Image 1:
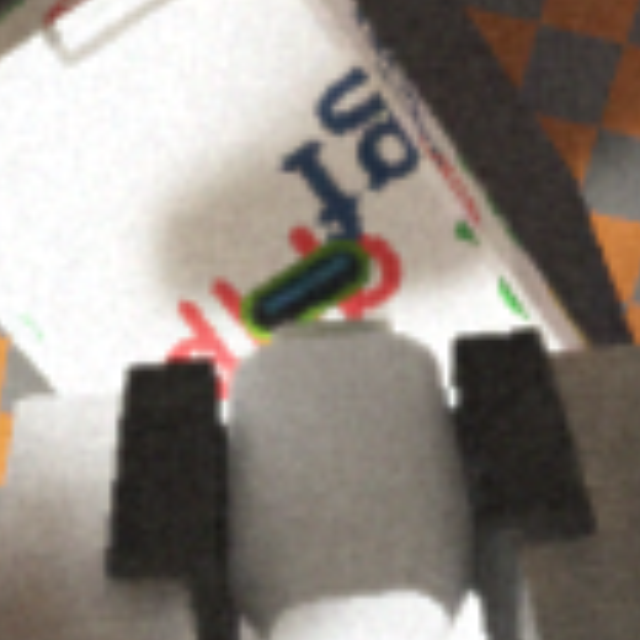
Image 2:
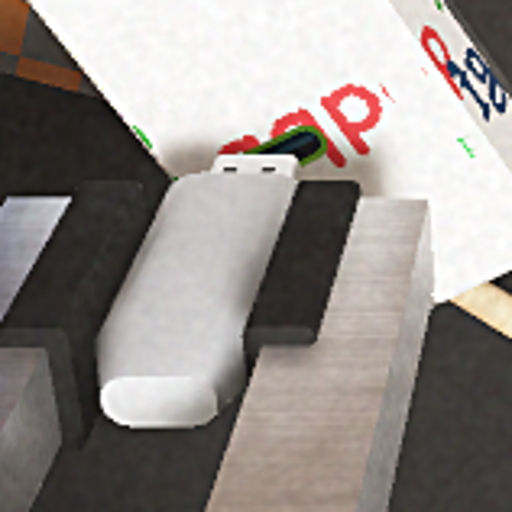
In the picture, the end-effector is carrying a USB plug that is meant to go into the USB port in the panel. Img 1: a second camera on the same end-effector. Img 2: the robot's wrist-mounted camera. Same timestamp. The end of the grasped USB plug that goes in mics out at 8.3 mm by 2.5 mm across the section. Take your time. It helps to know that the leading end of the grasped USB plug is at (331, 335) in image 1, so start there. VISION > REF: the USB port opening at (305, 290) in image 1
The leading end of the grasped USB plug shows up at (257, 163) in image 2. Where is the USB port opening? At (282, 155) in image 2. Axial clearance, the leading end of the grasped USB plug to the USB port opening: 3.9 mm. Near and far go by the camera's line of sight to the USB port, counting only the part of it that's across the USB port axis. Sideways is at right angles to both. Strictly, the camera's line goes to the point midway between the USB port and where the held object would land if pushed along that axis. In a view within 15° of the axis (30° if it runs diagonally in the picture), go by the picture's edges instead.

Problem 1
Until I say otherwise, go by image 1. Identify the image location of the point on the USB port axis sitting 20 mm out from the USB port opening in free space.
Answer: (316, 436)
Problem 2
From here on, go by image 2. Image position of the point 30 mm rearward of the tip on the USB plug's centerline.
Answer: (176, 361)
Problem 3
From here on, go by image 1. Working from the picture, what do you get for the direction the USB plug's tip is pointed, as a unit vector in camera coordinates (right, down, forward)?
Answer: [-0.07, -0.54, 0.84]
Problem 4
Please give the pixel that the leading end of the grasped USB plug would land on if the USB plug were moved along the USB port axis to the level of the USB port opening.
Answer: (329, 309)
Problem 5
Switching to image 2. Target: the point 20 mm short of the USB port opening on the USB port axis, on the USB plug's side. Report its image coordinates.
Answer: (235, 274)
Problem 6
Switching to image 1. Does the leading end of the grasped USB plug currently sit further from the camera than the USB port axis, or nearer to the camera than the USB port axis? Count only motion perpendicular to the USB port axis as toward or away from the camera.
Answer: Further
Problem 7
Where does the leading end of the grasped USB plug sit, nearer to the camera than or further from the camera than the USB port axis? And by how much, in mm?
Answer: Further, 1.5 mm
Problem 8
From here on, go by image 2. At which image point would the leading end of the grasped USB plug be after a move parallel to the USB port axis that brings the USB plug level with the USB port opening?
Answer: (266, 142)
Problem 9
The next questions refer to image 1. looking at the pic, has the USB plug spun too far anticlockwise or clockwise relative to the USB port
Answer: clockwise
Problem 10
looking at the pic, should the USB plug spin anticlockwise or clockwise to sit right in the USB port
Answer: anticlockwise
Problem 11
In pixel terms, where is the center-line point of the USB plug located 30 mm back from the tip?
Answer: (354, 584)
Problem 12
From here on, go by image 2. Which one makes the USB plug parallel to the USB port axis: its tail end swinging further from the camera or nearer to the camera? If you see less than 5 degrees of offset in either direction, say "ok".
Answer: ok
